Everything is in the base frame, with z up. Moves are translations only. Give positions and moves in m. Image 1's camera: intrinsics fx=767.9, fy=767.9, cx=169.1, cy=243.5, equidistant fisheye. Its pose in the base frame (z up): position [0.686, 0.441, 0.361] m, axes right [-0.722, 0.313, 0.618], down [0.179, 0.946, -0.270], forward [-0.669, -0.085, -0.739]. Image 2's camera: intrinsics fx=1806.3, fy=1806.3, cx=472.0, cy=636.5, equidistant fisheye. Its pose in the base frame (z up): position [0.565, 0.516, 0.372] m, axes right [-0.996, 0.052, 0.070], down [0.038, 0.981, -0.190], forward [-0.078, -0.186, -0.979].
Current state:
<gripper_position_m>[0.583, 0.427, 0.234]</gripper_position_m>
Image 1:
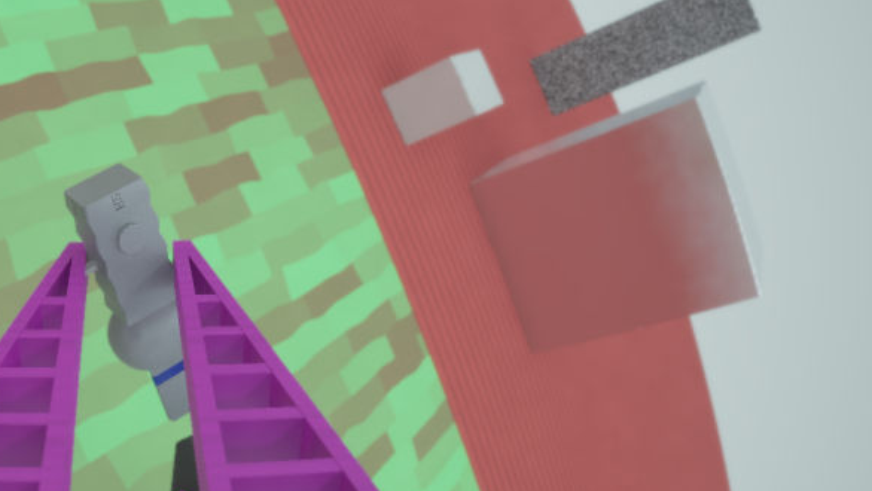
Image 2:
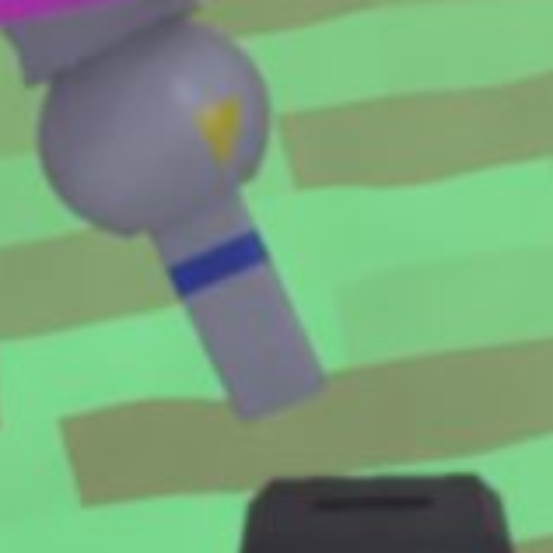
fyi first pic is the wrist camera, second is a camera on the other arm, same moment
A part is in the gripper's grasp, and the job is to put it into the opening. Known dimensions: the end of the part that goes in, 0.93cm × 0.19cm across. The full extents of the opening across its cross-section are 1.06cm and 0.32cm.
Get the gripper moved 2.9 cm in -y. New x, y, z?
[0.583, 0.398, 0.234]
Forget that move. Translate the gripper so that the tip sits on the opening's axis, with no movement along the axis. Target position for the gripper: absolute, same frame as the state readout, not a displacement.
[0.576, 0.433, 0.242]
